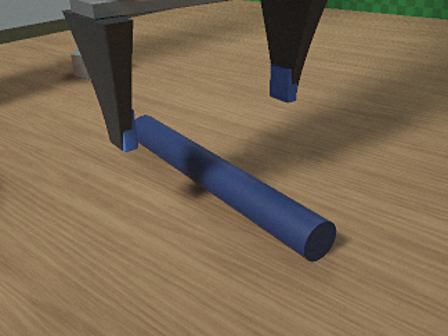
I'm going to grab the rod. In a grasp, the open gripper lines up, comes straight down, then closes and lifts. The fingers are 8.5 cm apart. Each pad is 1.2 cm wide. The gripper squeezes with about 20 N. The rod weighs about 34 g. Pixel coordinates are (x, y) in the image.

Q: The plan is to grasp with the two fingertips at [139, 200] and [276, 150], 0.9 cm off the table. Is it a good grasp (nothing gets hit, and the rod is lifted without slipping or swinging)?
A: Yes.
